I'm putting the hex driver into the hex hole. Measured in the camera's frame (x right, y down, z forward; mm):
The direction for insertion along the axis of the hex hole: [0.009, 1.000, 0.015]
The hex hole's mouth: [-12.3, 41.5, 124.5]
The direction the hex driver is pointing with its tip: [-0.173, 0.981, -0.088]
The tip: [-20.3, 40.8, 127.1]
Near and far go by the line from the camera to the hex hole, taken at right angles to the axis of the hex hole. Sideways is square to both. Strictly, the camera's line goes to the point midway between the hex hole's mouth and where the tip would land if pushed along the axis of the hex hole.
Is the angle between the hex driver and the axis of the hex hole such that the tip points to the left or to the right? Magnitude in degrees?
Left, 11.2 deg
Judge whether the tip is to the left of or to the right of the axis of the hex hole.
Left
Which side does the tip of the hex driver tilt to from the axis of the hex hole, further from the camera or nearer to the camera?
Nearer
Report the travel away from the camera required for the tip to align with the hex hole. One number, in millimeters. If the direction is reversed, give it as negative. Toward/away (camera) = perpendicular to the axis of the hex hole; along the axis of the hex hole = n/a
-4
